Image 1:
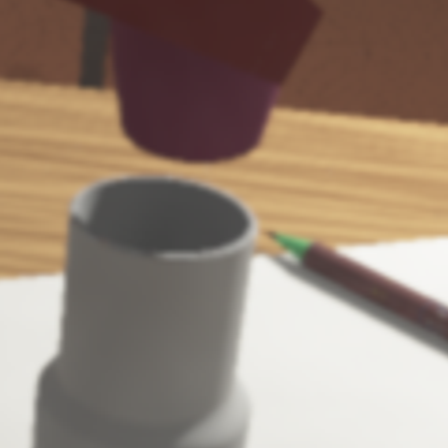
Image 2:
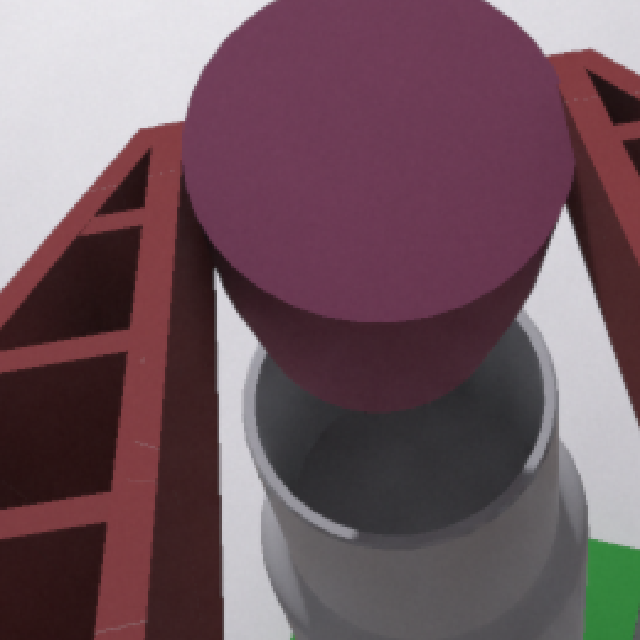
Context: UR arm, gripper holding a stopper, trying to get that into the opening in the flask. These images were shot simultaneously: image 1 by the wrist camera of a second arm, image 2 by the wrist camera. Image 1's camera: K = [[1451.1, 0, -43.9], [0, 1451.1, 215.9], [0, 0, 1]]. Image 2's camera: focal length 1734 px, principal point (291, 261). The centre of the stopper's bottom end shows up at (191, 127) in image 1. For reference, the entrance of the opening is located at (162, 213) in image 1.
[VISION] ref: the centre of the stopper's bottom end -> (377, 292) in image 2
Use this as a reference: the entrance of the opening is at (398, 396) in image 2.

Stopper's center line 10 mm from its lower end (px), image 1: (196, 79)
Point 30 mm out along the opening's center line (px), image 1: (179, 64)
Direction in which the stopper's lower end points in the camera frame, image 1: [0.00, 0.84, 0.54]
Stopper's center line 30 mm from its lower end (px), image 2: (377, 160)
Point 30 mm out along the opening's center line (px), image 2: (373, 271)
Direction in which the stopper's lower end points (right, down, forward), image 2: [0.05, 0.40, 0.91]
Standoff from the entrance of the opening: 16.7 mm
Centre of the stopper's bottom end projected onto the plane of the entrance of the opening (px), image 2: (391, 359)
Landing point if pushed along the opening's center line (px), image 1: (182, 208)
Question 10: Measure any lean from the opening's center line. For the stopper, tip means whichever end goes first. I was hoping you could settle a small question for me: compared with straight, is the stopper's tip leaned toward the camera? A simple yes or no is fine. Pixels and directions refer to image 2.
No
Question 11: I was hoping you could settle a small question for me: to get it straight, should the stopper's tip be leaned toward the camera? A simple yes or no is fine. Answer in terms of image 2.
Yes
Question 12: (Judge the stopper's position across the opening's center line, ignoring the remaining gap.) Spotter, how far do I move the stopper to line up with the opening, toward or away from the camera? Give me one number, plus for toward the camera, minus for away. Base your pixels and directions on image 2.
+4.6 mm
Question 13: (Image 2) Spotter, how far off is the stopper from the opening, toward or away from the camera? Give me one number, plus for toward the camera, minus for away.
-4.6 mm
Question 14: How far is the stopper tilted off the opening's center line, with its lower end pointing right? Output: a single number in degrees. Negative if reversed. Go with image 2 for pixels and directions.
-4
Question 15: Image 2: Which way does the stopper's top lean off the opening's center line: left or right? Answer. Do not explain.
Right
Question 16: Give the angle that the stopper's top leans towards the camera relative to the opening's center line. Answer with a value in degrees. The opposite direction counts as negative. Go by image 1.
+6
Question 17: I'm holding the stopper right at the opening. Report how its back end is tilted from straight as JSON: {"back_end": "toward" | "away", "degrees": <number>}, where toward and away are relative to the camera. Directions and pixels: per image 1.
{"back_end": "toward", "degrees": 6}
